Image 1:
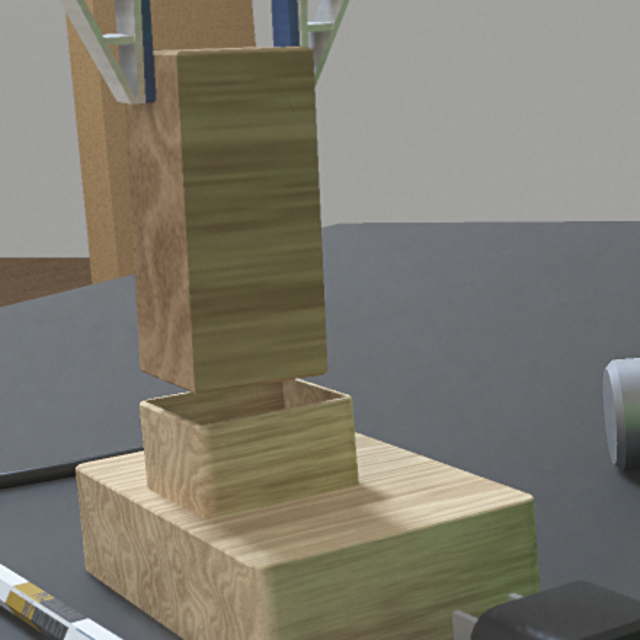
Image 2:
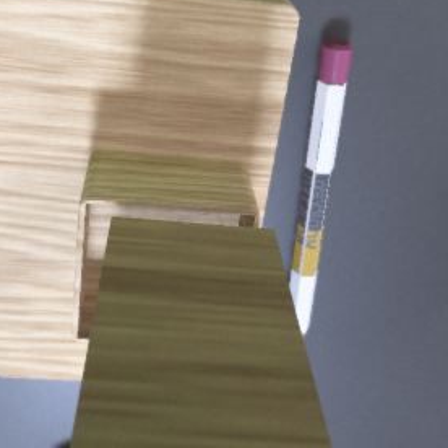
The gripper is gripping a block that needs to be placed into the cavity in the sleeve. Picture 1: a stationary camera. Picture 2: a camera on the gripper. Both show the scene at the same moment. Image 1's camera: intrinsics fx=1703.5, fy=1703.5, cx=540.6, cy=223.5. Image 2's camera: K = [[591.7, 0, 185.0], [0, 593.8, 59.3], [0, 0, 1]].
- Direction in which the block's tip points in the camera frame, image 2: [-0.01, -0.32, 0.95]
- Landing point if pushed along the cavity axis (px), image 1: x=236, y=404
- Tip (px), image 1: x=233, y=374

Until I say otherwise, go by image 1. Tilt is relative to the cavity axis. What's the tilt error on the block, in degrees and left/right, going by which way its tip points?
2° left

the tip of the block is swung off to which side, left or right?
left
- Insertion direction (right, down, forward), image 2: [-0.04, -0.34, 0.94]
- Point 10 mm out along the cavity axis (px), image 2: x=163, y=316
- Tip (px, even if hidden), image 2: x=185, y=287
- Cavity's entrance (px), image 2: x=163, y=279
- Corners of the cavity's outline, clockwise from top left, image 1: x=143, y=401, x=281, y=375, x=347, y=396, x=202, y=425
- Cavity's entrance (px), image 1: x=244, y=398
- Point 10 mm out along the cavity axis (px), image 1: x=240, y=352

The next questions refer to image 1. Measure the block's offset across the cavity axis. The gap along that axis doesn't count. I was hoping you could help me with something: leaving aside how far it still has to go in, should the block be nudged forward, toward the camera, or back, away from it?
back

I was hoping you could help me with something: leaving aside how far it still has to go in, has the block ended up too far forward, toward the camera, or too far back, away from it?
forward
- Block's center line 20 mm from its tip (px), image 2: x=186, y=375
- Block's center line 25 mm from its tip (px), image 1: x=227, y=255
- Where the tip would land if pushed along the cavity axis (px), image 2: x=183, y=264
